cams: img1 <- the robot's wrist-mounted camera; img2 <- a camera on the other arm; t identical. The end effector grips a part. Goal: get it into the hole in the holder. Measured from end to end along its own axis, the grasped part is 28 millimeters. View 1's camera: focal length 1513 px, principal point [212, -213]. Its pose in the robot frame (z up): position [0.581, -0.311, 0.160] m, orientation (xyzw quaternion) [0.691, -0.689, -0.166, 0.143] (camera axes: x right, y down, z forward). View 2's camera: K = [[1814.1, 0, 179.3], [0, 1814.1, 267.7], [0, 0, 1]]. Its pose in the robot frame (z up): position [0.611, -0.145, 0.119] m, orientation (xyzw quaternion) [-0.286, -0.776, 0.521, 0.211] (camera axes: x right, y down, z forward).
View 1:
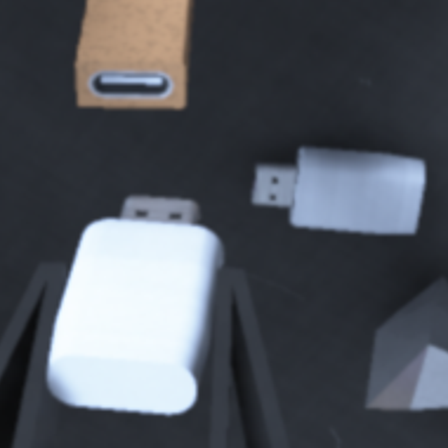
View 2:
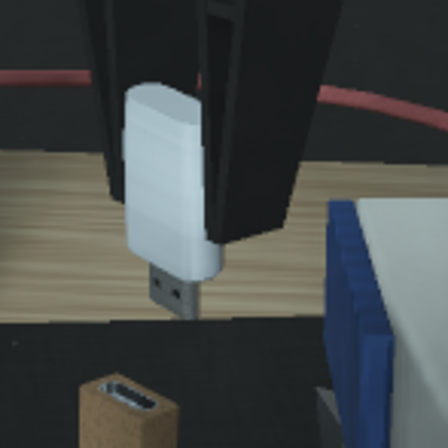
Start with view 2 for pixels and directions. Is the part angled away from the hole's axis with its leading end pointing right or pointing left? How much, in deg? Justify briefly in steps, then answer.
Leading end at [174, 307]
20 mm back along its center line: [173, 164]
If it were straight, that would be at [179, 156]
The difference has a component of 6.1 px left
At about 8.27 px/mm, that's 6.1 / 8.27 = 0.7 mm
Its back end leans asin(0.7 / 20) = 2° that way, so its leading end points right
So: Right, 2 deg

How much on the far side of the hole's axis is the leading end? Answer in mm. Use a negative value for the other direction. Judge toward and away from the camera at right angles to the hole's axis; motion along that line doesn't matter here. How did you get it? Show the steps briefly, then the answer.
View 2: leading end at [174, 307], hole at [128, 396]
View 1: leading end at [162, 207], hole at [130, 84]
Let g be the gap along the axis, d the offset away from view 2's camera, and s the offset to the right in view 2
s ≈ 5.4 mm
In view 2 it looks 11.2 mm out along the axis: 0.9 g + 0.43 d - 0.01 s = 11.2
In view 1 it looks 5.2 mm across the axis (right is positive): 0.83 d - 0.55 s = 5.2
Solving: g = 7.8 mm, d = 9.8 mm
So: 9.8

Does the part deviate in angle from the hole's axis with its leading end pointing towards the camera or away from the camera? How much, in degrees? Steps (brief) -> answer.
If it were straight, the part would be seen about 67° from end-on
It's seen about 60° from end-on
Its back end leans 67 - 60 = 7° towards the camera, so its leading end points away from the camera
So: Away, 7 deg

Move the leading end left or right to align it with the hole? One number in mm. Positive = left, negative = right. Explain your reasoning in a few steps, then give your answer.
Leading end at [174, 307], hole at [128, 396]
Gap along the axis ≈ 7.7 mm
Pushed straight in, it lands at [172, 363]
Its miss has a component of 43.1 px right
Scale that way ≈ 8.03 px/mm
Offset = 43.1 / 8.03 = 5.4 mm
So: 5.4

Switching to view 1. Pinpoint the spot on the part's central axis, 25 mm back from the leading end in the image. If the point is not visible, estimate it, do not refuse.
[126, 362]

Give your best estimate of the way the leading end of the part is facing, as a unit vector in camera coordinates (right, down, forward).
[0.11, -0.32, 0.94]

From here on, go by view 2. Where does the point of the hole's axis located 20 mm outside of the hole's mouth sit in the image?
[132, 242]

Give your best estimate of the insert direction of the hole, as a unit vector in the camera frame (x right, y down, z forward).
[-0.03, 0.93, 0.37]

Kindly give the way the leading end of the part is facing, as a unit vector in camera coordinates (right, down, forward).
[0.01, 0.87, 0.49]

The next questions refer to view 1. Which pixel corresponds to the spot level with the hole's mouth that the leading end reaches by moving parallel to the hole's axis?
[166, 161]

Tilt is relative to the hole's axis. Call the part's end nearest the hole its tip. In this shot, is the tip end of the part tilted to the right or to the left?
It's tilted to the right.

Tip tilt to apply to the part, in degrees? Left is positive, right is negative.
+5°
